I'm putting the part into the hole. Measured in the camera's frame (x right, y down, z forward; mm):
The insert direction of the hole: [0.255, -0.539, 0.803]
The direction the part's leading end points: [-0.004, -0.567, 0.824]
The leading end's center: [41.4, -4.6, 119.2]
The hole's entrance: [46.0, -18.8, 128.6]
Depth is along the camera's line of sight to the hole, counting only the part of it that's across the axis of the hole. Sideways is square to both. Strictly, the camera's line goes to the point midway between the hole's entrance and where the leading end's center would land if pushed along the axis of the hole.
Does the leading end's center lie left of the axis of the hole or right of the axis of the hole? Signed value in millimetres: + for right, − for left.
-2.0

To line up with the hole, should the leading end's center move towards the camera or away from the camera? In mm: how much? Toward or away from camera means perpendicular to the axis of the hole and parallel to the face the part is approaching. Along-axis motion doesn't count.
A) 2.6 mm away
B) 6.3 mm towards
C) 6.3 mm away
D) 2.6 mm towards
B

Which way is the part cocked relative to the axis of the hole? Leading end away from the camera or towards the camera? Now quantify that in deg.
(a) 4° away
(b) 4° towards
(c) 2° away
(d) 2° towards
b

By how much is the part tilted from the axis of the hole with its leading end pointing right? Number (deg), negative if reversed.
-14
